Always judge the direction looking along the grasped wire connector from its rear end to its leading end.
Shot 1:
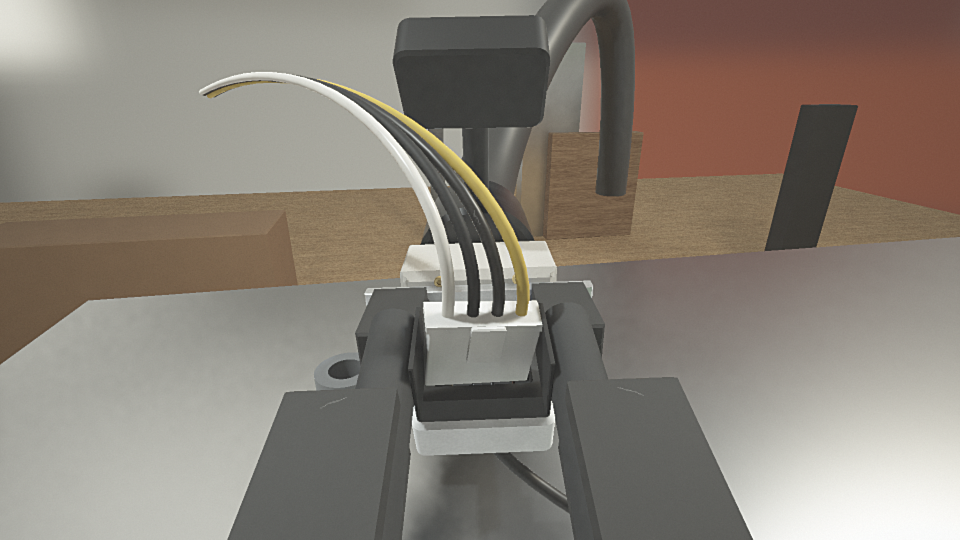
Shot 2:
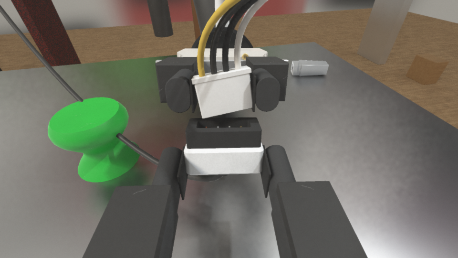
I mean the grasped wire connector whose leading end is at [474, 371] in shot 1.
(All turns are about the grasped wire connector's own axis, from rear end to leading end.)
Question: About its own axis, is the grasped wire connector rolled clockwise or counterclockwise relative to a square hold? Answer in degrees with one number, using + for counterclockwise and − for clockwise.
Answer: 9
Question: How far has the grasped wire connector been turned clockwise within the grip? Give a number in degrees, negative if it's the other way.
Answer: -9
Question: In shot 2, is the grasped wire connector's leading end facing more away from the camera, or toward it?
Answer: Away
